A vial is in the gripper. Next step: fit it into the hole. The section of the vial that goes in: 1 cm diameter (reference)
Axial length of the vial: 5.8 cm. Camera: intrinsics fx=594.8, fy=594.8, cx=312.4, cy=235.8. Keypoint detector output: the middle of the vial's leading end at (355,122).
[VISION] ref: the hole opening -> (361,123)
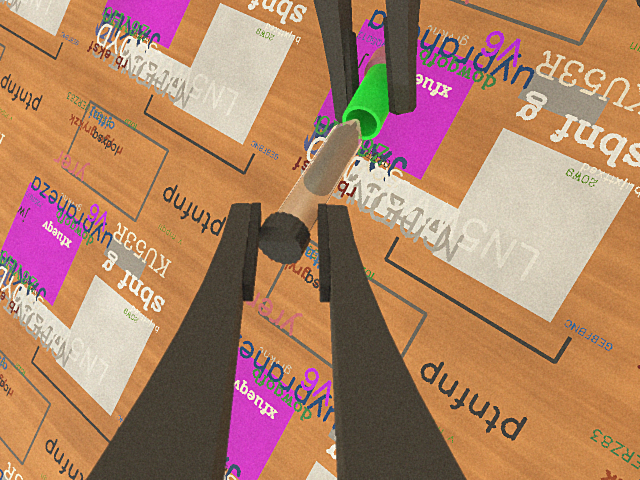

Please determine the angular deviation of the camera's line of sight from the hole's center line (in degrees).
39 degrees
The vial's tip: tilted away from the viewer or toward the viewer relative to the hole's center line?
away
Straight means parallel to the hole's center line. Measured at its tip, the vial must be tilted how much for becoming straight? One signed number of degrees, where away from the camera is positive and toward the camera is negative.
-2°
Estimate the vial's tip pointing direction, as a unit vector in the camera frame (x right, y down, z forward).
[0.37, -0.65, 0.66]
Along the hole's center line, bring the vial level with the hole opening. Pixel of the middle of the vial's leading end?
(362,111)
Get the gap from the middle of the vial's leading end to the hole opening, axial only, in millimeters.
6.3 mm
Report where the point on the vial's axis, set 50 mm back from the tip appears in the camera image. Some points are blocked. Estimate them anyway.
(291,224)
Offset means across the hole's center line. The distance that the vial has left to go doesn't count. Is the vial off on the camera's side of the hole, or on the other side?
the camera's side
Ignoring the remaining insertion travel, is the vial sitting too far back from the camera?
No.
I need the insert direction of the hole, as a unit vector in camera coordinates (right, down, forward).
[0.35, -0.69, 0.64]
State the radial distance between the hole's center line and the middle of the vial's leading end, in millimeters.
4.6 mm
